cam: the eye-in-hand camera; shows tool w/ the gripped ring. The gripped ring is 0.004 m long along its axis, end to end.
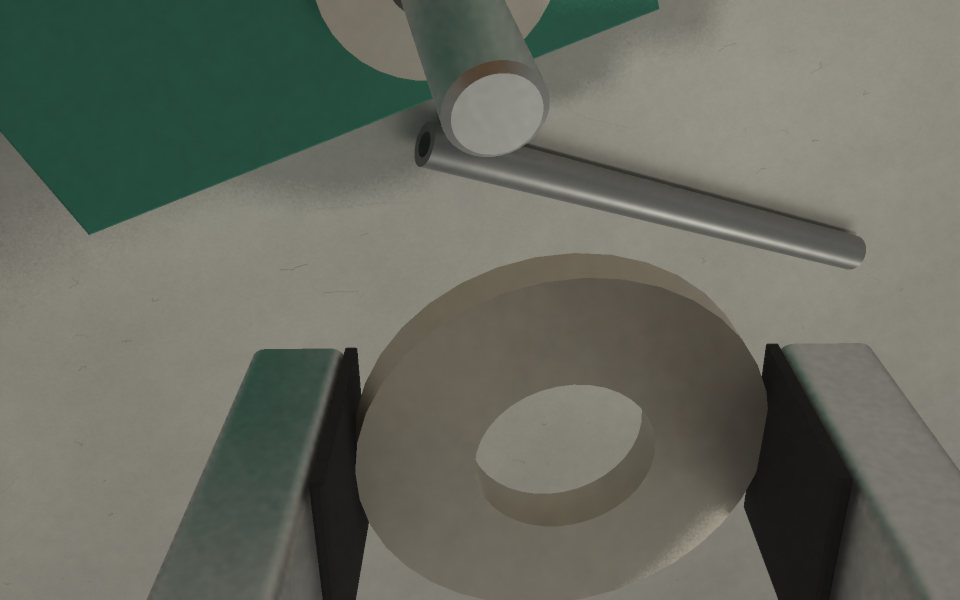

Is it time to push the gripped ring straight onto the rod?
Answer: Not yet. Swing the gripped ring's tail end 14° away from the camera, pivoting on its leading end. Shift the gripped ring 5.5 mm right and 6.0 mm towards the camera. Then push it straight on.
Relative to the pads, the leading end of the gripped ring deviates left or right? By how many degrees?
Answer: left, 8°
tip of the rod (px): [497, 115]
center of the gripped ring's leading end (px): [556, 427]
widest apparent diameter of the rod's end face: 95 px
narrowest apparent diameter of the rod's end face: 78 px
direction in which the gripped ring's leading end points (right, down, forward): [-0.13, -0.52, 0.85]
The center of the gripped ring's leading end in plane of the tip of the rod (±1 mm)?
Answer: no
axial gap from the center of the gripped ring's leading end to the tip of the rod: 40.1 mm
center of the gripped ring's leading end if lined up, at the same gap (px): [599, 368]
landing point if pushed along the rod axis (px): [468, 170]
